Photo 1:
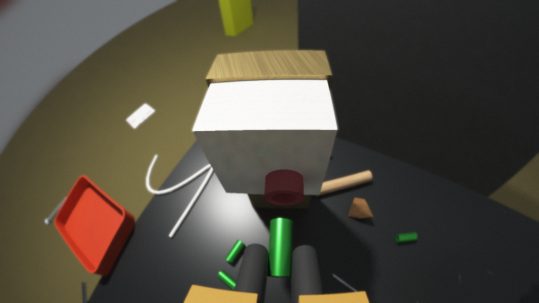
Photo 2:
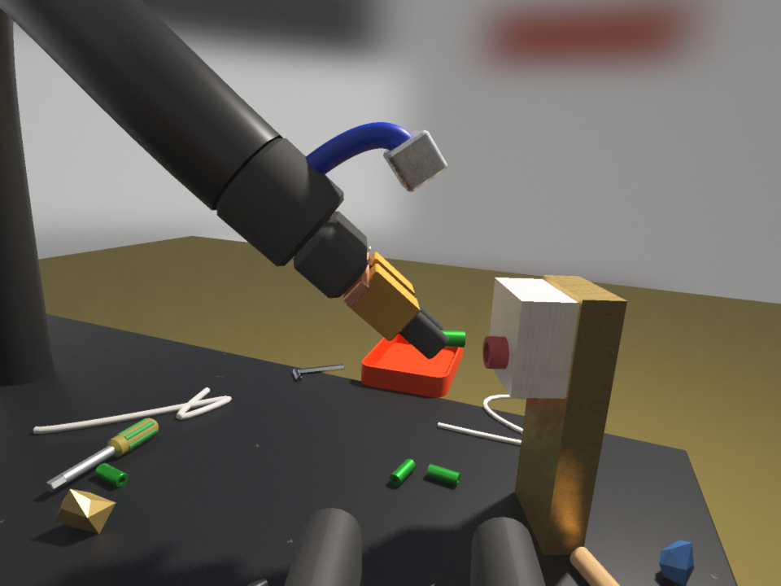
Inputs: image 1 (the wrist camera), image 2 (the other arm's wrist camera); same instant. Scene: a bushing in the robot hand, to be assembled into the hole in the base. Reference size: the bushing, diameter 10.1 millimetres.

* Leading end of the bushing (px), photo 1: (281, 221)
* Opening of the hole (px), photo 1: (283, 198)
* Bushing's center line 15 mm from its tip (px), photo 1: (280, 254)
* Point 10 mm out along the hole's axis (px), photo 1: (283, 216)
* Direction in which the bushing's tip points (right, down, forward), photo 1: [0.06, -0.81, 0.58]
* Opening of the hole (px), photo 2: (486, 352)
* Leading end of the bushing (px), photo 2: (463, 339)
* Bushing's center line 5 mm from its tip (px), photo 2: (455, 339)
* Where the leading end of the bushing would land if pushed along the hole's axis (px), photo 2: (487, 339)
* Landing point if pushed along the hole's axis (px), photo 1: (282, 191)

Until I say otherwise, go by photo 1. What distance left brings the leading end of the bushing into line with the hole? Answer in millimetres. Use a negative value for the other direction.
-0.7

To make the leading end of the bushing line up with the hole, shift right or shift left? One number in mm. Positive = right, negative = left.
0.7

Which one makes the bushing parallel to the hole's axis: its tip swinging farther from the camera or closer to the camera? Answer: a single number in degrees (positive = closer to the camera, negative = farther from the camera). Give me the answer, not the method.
0.0

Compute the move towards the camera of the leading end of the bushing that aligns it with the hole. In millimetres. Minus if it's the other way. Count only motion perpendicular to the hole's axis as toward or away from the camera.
-8.1

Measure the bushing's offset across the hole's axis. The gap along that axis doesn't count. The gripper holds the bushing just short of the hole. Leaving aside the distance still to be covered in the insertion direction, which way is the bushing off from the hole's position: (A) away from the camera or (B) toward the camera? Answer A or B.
B
